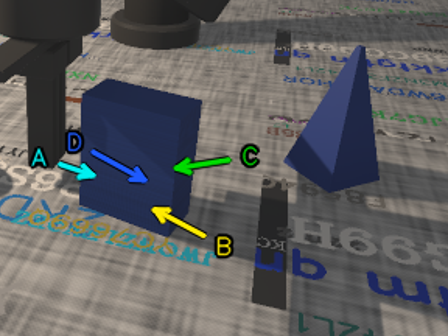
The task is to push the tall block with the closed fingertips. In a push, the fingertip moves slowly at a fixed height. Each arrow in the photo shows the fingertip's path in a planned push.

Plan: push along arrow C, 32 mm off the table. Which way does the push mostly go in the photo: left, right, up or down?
left

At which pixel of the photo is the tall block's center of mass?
[137, 155]

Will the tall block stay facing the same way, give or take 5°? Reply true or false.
false
